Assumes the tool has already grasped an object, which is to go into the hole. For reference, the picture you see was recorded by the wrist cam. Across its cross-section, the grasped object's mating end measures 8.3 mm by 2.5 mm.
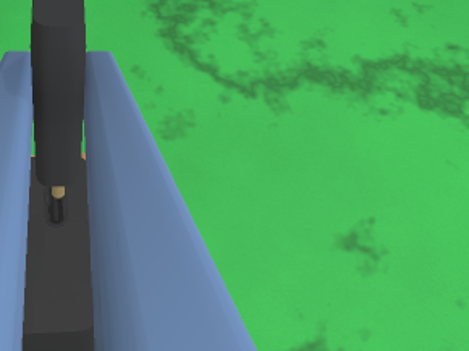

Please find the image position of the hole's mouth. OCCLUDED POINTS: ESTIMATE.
(55,204)

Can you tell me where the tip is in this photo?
(58,180)

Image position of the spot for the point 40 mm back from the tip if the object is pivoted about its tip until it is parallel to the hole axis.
(53,45)

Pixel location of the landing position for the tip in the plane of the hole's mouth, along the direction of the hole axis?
(59,204)

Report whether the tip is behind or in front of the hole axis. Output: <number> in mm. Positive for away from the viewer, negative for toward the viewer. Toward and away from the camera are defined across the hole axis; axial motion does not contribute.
0

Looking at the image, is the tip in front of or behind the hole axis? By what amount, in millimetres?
0 mm

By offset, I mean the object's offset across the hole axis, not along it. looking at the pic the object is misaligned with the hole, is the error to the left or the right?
to the right

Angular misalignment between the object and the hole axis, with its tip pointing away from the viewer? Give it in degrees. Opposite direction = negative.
-4

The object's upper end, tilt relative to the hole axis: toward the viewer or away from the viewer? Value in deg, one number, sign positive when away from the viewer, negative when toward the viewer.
+4
